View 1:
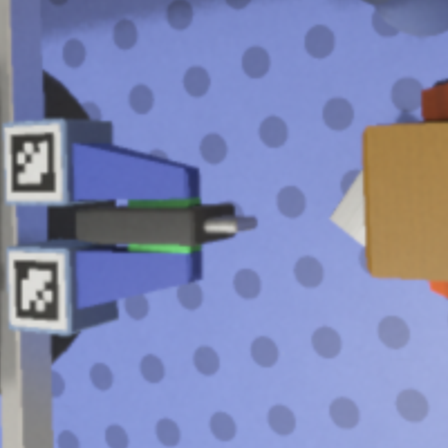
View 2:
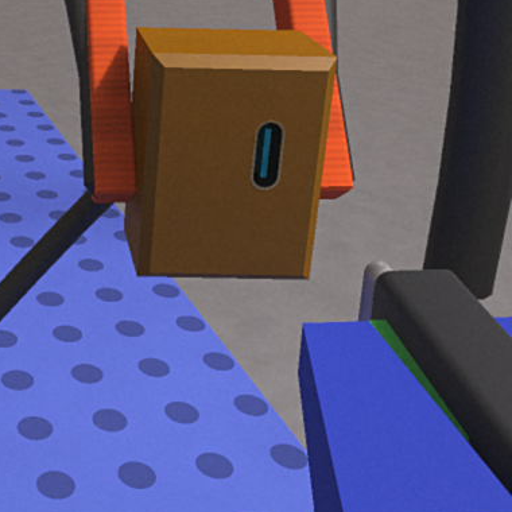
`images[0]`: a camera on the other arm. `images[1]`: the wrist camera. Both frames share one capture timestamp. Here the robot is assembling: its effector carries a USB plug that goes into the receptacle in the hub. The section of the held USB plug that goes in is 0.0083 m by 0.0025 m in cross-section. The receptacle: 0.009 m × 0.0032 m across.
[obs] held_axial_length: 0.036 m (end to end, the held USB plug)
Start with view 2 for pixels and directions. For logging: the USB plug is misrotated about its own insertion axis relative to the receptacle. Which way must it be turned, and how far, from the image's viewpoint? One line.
clockwise 3 degrees
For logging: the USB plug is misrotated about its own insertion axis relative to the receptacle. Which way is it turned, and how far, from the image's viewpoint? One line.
counterclockwise 3 degrees
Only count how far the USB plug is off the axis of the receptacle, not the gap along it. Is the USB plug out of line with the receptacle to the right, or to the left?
right
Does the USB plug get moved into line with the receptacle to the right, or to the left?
left
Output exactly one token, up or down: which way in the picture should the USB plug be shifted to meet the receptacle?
up
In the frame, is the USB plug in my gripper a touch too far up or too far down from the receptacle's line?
down
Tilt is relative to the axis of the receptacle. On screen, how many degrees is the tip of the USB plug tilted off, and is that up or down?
3°, up
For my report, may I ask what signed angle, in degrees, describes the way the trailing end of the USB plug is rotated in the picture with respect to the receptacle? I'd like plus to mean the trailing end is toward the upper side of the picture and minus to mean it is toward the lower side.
-3°
